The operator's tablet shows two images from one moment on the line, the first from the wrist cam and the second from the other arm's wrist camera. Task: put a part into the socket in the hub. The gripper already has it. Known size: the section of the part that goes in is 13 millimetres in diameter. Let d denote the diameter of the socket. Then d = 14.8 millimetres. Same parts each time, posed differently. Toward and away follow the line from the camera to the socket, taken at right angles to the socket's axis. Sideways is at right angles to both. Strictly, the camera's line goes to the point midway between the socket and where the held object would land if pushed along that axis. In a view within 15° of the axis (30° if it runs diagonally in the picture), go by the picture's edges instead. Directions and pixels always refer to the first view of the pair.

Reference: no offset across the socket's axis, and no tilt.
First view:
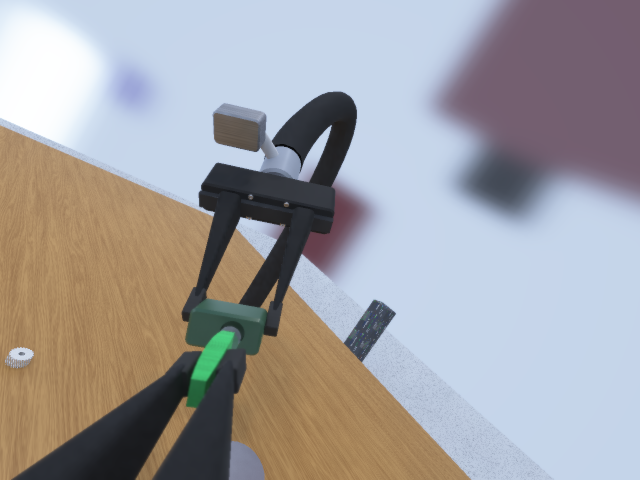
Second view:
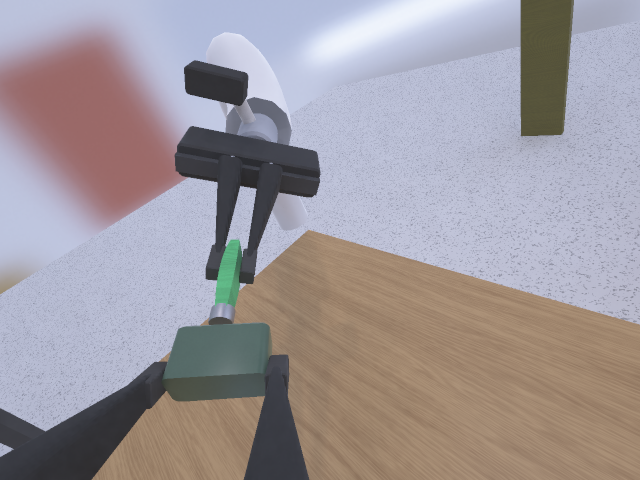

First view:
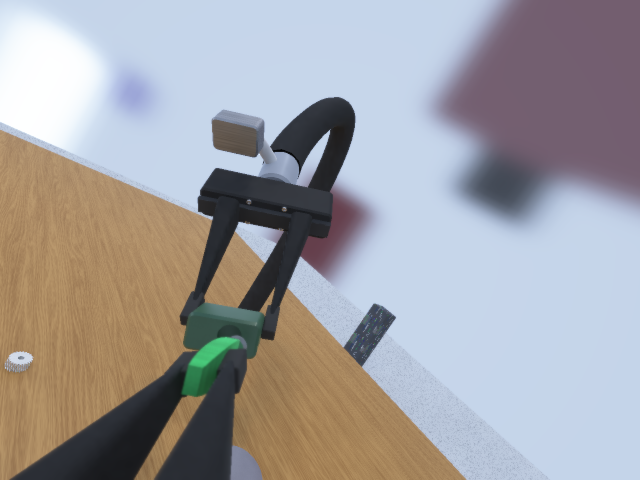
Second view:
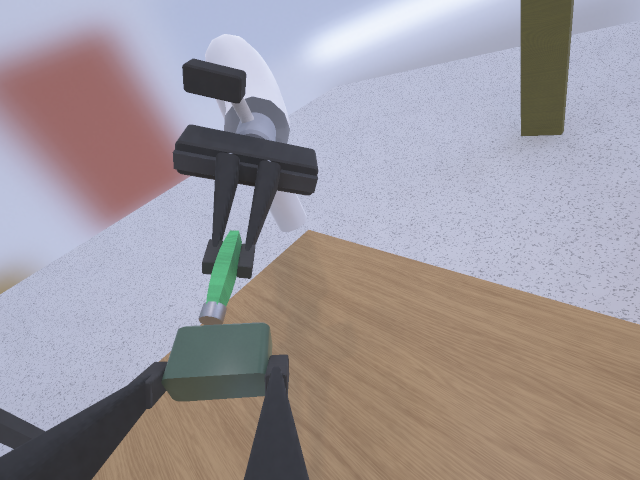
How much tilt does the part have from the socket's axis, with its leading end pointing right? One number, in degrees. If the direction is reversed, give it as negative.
8
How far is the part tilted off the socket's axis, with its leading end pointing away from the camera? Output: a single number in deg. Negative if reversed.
6

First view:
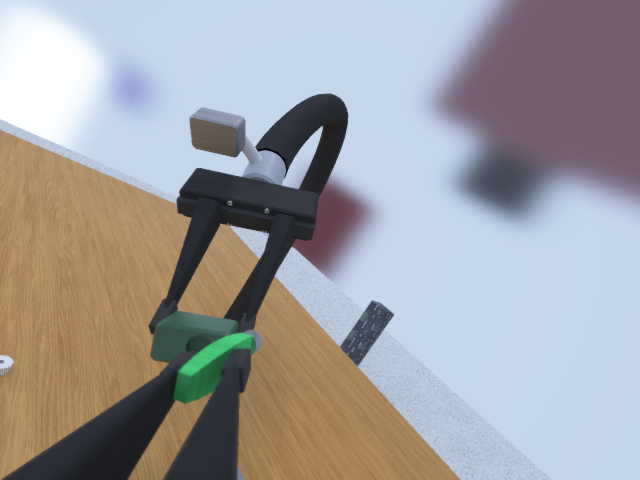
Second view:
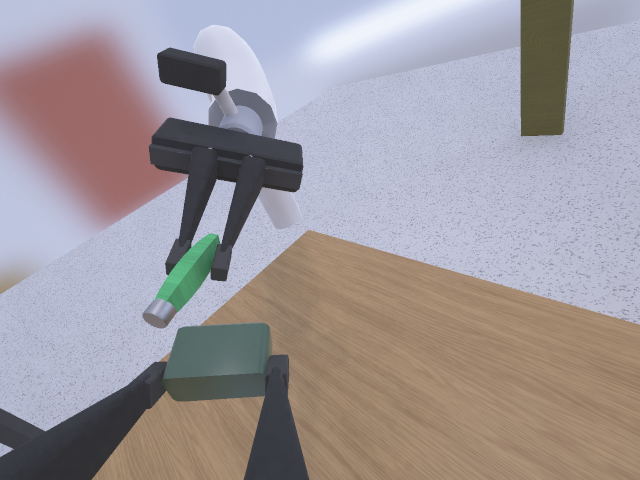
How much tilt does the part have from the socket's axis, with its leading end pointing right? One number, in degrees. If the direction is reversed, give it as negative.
17
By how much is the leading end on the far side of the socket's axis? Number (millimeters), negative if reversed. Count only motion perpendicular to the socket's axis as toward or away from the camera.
-20

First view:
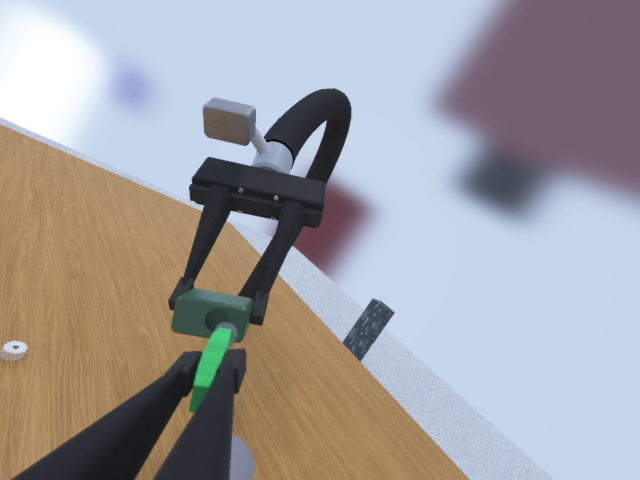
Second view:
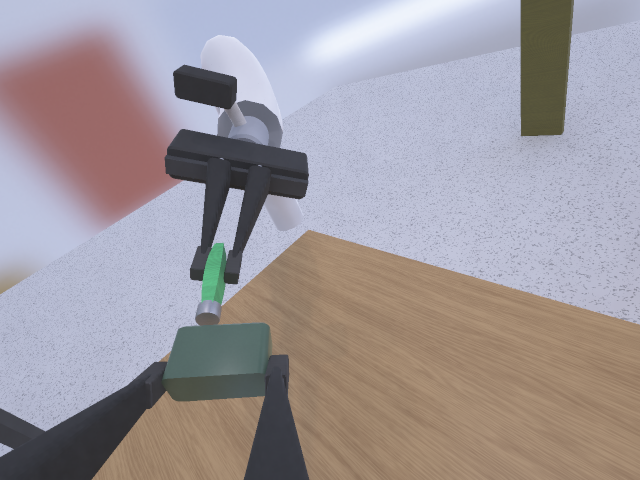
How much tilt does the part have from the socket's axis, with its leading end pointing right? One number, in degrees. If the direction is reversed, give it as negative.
-3
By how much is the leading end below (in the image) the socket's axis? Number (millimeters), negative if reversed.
4
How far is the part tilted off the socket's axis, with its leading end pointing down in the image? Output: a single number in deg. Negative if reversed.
-5
